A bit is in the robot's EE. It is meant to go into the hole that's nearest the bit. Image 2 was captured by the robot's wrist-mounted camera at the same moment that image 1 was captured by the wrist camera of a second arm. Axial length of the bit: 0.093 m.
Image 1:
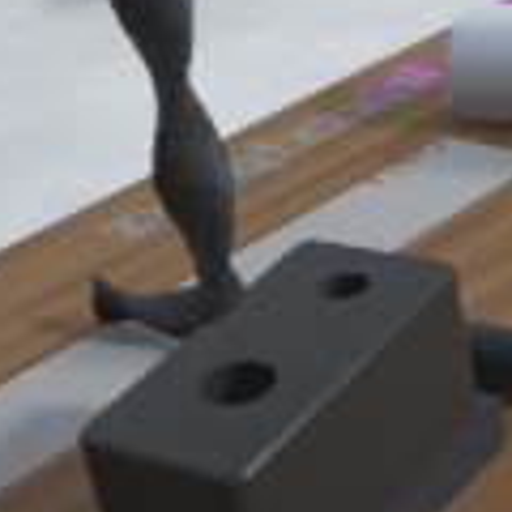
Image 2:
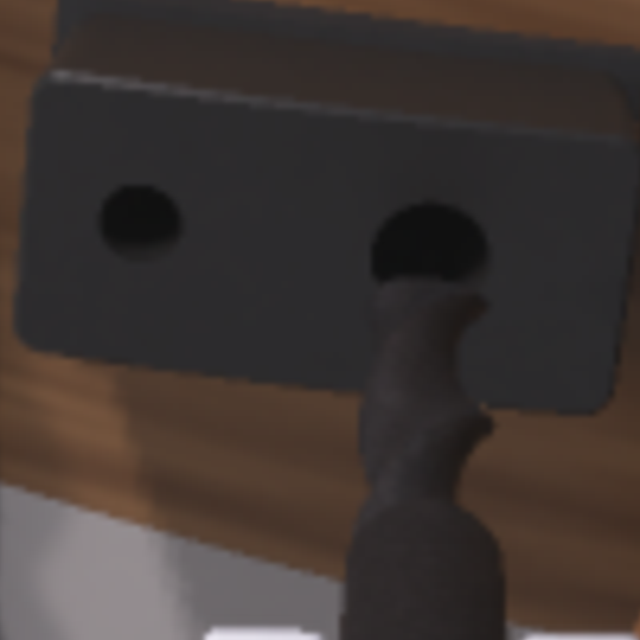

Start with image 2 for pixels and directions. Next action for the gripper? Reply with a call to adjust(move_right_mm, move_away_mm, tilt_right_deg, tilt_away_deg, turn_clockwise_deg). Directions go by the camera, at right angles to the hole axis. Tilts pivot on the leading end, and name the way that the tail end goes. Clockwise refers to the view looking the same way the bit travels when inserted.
adjust(0.1, 0.2, 0, 0, 0)

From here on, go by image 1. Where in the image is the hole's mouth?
(237, 382)

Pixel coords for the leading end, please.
(221, 305)

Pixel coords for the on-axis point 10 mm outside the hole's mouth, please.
(223, 321)

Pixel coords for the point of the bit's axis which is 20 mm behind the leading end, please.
(191, 174)

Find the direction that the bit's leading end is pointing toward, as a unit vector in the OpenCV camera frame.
[0.20, 0.89, 0.40]

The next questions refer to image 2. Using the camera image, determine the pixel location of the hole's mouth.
(430, 258)

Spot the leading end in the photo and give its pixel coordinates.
(428, 302)

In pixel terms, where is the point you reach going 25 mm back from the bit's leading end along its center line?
(427, 413)

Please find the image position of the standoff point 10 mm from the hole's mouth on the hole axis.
(429, 295)

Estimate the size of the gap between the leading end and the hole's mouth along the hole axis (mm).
12.4

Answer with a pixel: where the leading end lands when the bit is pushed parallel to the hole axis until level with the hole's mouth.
(429, 256)

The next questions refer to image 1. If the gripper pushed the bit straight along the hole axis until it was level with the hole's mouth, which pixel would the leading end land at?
(238, 382)
